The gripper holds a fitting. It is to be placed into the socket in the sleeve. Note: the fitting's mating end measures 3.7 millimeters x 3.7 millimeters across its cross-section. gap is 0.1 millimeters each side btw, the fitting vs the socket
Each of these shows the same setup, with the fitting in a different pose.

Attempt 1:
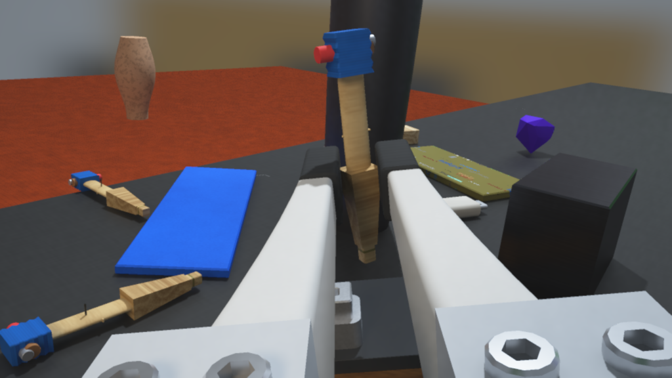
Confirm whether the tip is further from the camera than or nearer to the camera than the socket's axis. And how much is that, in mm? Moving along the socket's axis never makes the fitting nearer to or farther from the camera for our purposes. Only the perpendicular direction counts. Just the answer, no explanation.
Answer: further, 0.1 mm
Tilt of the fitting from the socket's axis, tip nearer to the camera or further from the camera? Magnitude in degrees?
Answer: 0°

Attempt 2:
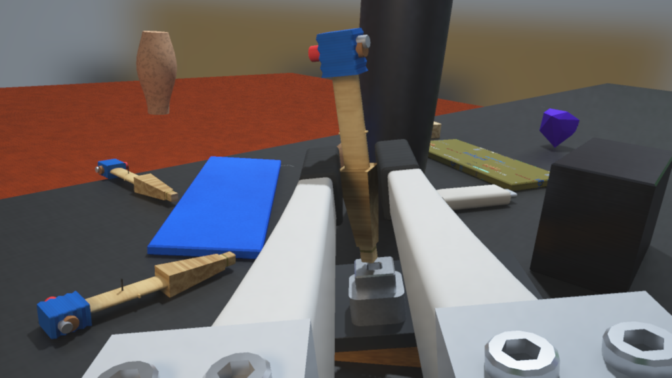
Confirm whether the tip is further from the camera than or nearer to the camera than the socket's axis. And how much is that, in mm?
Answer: further, 0.5 mm
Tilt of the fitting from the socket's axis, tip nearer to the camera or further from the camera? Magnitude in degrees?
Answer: 0°

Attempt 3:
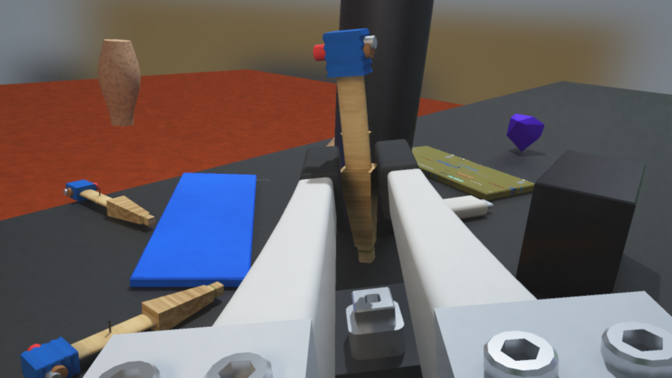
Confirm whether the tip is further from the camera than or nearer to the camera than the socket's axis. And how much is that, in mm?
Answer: further, 4.6 mm
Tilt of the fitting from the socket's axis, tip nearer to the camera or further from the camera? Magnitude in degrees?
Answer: 0°

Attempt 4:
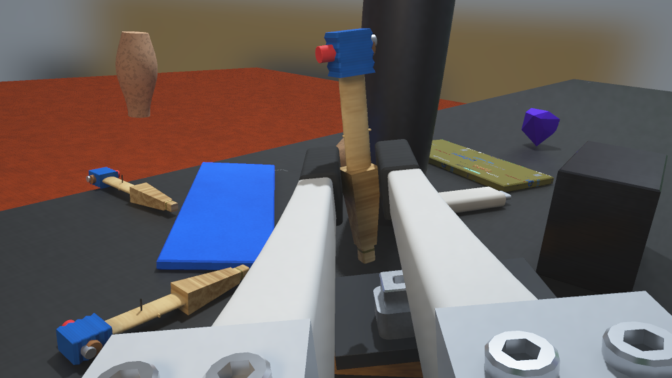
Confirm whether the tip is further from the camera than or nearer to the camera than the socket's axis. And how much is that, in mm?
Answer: further, 1.2 mm
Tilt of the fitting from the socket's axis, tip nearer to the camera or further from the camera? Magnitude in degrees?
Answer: 0°

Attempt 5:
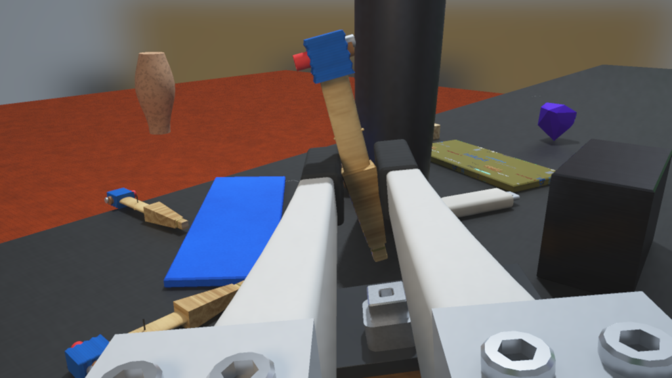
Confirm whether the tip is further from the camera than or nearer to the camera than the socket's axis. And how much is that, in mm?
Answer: nearer, 1.1 mm
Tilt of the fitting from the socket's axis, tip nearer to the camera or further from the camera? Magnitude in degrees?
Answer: 0°

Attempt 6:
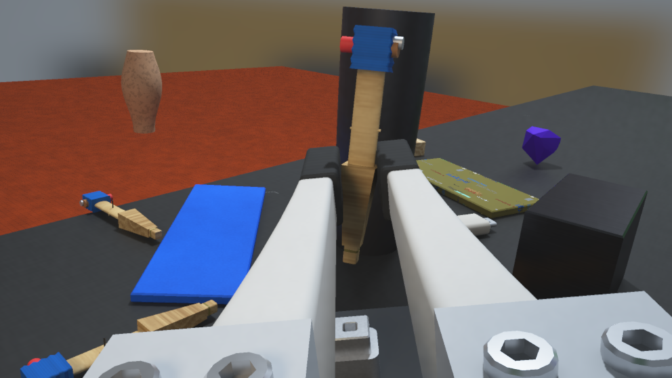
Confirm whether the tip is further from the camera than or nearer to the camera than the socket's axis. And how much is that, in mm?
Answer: nearer, 0.1 mm
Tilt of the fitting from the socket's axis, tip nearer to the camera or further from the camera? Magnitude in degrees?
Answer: nearer, 6°

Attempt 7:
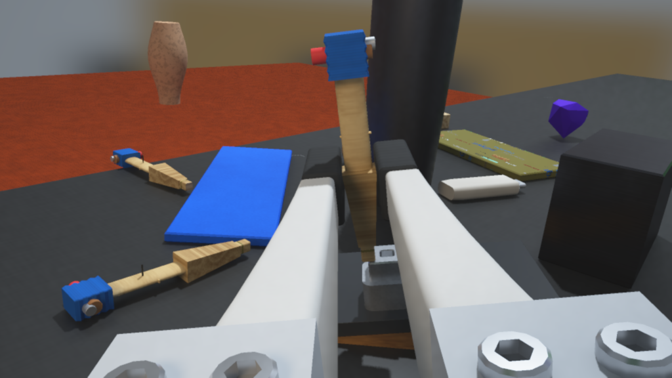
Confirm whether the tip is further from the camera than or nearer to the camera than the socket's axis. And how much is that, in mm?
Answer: nearer, 2.9 mm
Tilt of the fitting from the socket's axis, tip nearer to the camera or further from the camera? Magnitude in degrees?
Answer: further, 3°

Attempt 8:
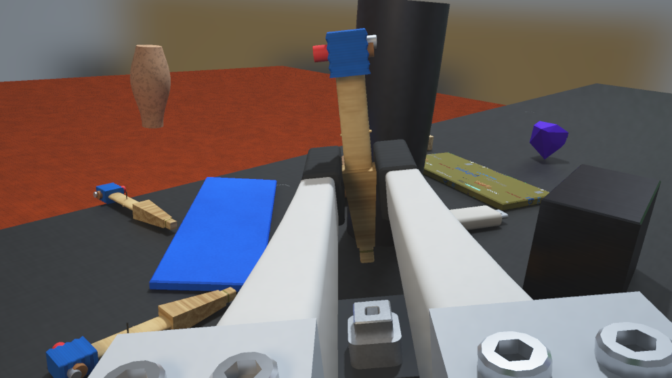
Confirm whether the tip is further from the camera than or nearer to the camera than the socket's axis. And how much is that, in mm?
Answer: 0.0 mm
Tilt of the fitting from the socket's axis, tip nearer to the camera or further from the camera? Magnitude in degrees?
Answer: 0°
